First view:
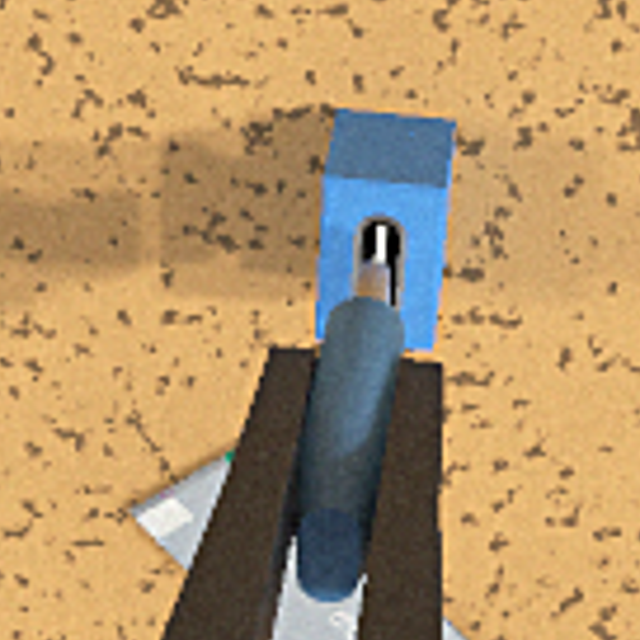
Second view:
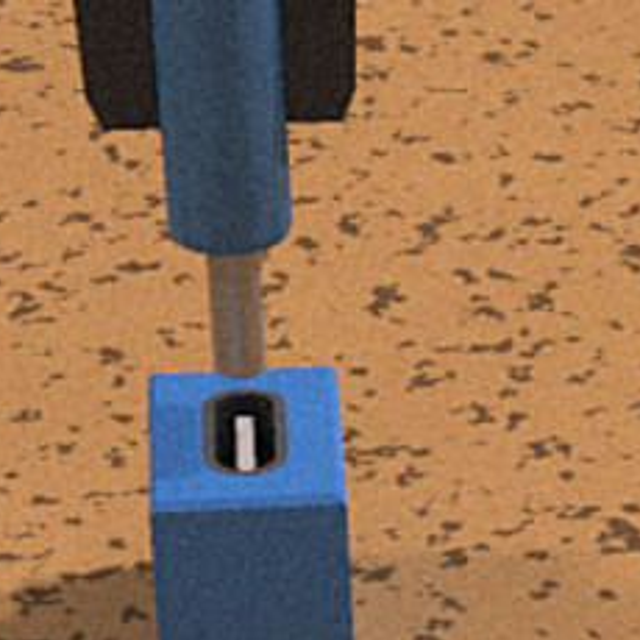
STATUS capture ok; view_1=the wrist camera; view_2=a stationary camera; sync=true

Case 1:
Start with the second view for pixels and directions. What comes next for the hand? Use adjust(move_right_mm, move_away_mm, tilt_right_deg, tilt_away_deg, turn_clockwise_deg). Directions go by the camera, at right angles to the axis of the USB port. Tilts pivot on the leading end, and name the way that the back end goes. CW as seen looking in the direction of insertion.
adjust(0.0, 0.2, 0, 0, 0)
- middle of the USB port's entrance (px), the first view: (378, 268)
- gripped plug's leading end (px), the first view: (373, 304)
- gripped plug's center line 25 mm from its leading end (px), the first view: (336, 510)
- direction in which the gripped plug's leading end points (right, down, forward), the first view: [0.06, -0.56, 0.83]
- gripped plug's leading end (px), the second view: (239, 345)
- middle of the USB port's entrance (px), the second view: (244, 431)
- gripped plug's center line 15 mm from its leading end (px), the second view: (219, 50)
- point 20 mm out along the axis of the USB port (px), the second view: (219, 41)
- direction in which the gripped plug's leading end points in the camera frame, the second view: [0.00, 0.85, 0.53]
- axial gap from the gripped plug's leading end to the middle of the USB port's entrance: 4.6 mm
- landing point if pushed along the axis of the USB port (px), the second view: (244, 433)
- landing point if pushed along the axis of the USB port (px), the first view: (378, 270)
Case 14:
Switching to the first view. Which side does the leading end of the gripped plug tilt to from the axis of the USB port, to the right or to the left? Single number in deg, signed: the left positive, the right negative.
-0.2
